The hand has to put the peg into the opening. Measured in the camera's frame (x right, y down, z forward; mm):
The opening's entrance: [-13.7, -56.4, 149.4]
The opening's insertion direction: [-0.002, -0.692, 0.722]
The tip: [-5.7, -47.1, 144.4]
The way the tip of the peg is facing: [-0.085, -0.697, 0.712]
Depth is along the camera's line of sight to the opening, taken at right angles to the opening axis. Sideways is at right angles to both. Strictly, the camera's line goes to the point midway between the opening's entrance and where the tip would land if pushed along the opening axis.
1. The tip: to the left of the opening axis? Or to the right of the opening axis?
Right
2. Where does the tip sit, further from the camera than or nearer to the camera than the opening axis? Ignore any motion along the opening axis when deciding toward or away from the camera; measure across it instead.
Further
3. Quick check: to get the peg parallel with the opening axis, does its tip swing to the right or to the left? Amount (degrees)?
5 degrees right
